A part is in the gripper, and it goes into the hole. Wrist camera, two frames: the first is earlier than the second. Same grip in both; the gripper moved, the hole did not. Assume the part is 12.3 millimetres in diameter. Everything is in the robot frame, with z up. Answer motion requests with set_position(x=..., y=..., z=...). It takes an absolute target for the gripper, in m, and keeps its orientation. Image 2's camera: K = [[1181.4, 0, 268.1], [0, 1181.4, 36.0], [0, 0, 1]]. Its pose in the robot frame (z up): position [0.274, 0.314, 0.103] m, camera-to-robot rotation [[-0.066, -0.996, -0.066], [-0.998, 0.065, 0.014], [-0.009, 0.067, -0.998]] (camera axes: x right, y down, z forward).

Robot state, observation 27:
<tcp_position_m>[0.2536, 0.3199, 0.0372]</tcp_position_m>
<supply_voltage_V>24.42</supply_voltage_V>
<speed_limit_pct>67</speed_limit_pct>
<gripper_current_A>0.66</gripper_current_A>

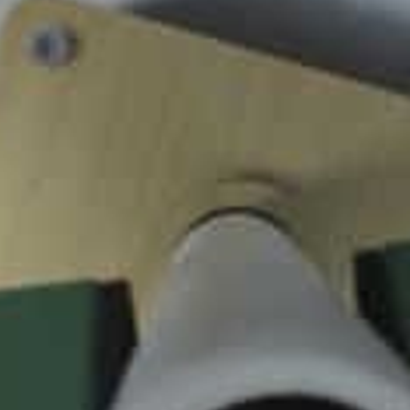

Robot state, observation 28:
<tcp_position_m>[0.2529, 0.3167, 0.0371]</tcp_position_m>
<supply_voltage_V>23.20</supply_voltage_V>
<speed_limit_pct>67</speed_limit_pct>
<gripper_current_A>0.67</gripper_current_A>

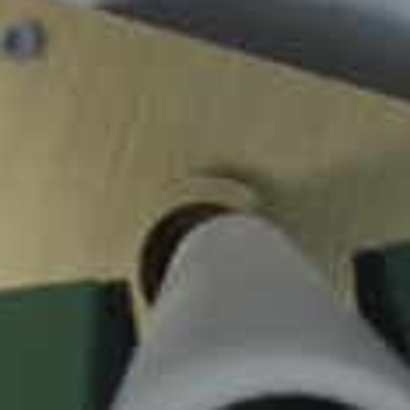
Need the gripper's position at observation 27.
[0.2536, 0.3199, 0.0372]

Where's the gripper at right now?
[0.2529, 0.3167, 0.0371]
